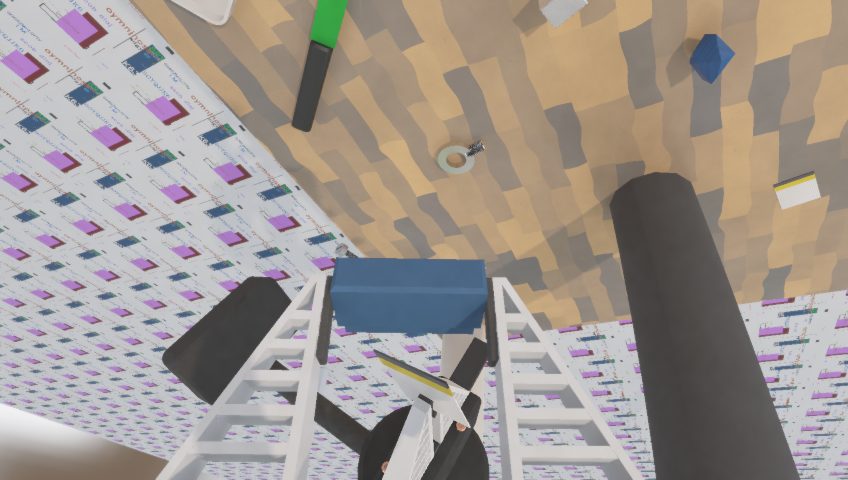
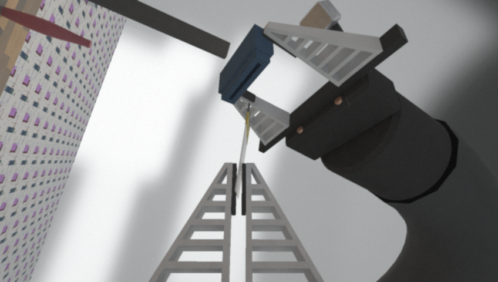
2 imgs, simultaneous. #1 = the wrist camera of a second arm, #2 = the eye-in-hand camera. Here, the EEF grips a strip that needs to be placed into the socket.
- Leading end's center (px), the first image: (407, 365)
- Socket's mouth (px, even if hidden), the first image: (409, 321)
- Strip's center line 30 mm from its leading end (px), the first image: (431, 401)
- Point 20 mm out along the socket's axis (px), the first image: (410, 353)
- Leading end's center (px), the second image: (249, 116)
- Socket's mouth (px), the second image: (243, 83)
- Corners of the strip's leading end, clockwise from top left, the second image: (248, 103), (250, 103), (249, 127), (248, 127)
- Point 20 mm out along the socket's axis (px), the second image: (243, 111)
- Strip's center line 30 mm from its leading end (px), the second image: (239, 175)
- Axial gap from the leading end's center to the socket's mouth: 22 mm
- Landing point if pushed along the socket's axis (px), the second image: (249, 84)
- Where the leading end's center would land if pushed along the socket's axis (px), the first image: (407, 330)
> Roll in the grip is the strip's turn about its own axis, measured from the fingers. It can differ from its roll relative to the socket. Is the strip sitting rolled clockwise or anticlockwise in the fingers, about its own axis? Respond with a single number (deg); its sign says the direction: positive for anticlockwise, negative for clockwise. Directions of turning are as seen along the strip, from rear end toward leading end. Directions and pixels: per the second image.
1
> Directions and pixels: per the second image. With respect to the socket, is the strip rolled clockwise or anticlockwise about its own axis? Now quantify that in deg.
Anticlockwise, 31°
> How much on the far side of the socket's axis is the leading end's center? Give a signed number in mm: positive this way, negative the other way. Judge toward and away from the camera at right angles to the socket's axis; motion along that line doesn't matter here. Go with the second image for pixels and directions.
1
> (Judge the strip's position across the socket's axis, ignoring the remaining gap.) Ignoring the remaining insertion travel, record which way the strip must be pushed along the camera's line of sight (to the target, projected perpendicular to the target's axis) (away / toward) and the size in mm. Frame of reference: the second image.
Toward, 1 mm
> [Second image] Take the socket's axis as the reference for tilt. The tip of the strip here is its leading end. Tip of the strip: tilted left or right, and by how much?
Right by 8°
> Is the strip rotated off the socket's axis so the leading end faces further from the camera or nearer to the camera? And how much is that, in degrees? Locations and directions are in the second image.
Nearer, 15°
